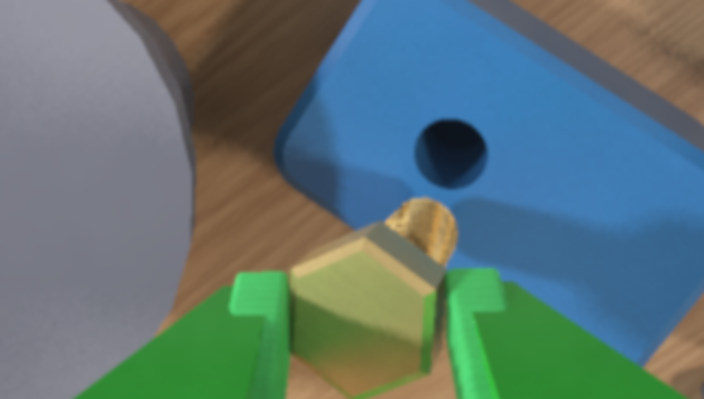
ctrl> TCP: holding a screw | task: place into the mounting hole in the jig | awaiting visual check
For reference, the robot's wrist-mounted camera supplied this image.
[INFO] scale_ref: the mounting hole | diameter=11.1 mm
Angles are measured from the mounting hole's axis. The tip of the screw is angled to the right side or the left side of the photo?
It is angled to the right side.

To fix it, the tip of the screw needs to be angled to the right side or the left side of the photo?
It needs to be angled to the left side.

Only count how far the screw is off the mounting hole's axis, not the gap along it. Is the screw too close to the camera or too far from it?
Too far

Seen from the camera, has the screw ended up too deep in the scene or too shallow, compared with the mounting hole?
Too deep

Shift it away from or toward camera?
Toward

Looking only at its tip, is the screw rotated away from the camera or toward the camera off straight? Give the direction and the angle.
Away from the camera, 5.2°

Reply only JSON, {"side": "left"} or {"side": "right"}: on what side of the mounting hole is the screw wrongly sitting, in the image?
{"side": "left"}
